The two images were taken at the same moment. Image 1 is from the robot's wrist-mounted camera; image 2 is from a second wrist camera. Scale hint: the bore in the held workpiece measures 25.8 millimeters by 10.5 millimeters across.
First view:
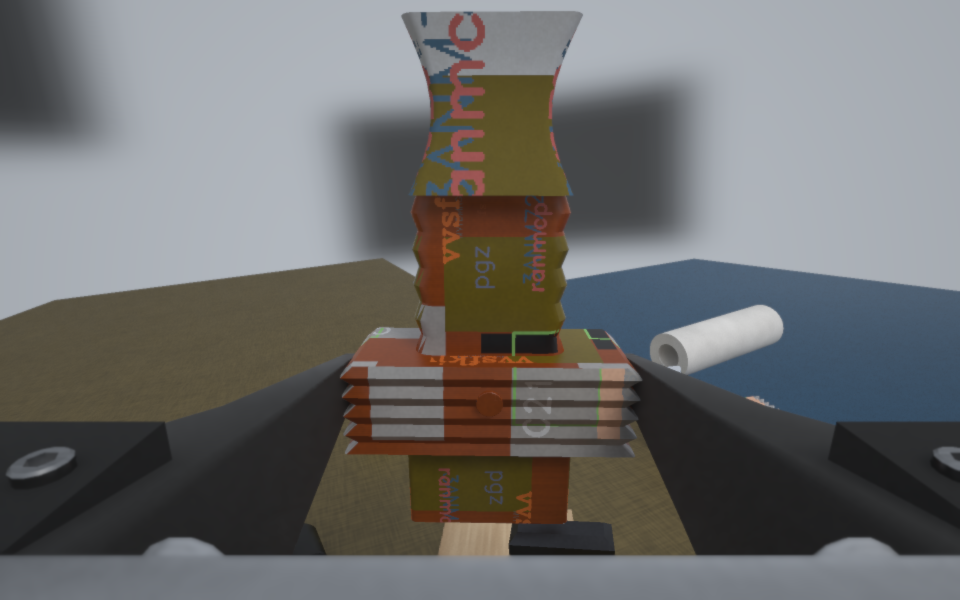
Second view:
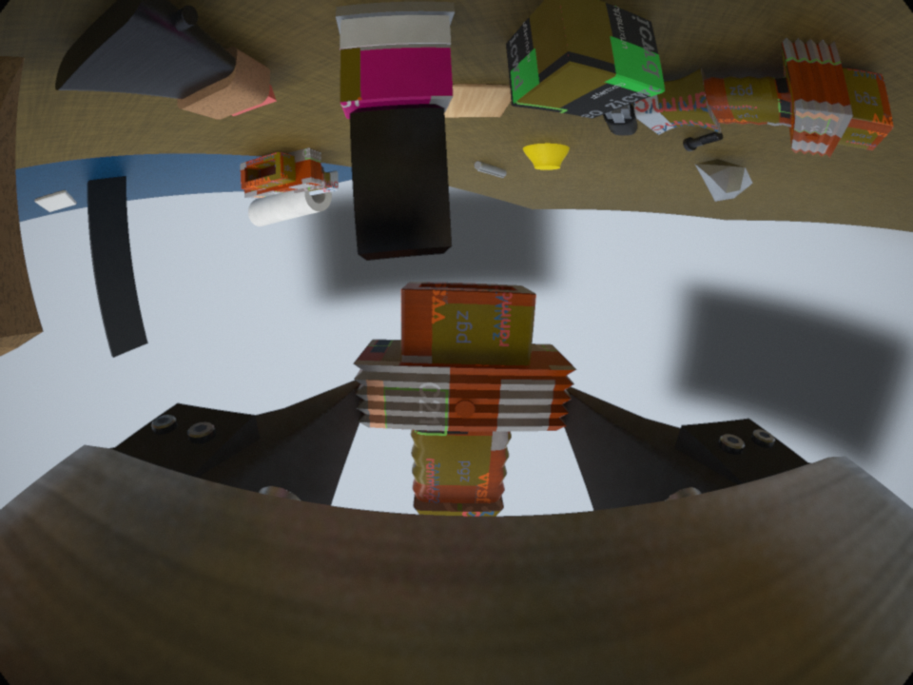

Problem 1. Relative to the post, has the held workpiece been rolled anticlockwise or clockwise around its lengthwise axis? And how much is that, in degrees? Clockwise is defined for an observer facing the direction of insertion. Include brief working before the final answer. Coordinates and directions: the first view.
Across its leading end, its midline runs from (416,494) to (561,496)
Matched to the post, that would run from (419,486) to (562,503)
So it's rolled about 9° anticlockwise
Final answer: anticlockwise, 9°
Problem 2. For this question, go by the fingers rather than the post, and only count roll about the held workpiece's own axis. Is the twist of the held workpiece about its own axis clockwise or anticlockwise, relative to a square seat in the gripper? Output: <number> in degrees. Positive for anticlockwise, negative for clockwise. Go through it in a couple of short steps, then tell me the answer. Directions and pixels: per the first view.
Across its leading end, its midline runs from (416,494) to (561,496)
Square in the fingers, that would run from (416,495) to (561,495)
So it's rolled about 1° clockwise
Final answer: -1
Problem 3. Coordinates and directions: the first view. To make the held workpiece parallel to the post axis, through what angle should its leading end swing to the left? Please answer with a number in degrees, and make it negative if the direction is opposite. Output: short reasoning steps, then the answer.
Leading end at (488,495)
50 mm back along its center line: (489,288)
If it were straight, that would be at (469,286)
The difference has a component of 21.3 px to the right
At about 4.79 px/mm, that's 21.3 / 4.79 = 4.4 mm
Its tail end leans asin(4.4 / 50) = 5° that way, so its leading end points to the left
Final answer: -5
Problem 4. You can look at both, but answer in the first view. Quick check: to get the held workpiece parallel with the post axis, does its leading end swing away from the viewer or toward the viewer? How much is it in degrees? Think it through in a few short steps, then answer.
Leading end at (488,495)
50 mm back along its center line: (489,288)
If it were straight, that would be at (469,286)
The difference has a component of 2.3 px toward the viewer
At about 0.97 px/mm, that's 2.3 / 0.97 = 2.4 mm
Its tail end leans asin(2.4 / 50) = 3° that way, so its leading end points away from the viewer
Final answer: toward, 3°
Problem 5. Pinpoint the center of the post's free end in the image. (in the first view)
(560,527)
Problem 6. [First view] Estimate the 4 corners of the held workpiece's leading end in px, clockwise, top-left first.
(422,469), (555,471), (567,525), (410,523)
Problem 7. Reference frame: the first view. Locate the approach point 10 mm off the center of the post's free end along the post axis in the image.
(558,489)
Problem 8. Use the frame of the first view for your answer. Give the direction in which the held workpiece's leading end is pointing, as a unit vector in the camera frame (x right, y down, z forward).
[0.00, 0.96, 0.27]
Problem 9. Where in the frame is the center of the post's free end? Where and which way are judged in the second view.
(404,256)
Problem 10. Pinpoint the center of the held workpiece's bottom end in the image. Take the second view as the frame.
(467,286)
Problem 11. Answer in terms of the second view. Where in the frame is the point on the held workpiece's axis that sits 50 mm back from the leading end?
(460,447)
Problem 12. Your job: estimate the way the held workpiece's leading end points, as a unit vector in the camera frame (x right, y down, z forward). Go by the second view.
[0.04, -0.96, -0.27]
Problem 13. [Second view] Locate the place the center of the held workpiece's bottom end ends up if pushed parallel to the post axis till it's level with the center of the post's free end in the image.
(466,252)
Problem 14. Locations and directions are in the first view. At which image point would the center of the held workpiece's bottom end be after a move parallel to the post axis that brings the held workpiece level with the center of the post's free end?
(491,529)
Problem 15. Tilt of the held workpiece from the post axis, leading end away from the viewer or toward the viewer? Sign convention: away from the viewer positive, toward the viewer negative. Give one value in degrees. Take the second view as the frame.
3
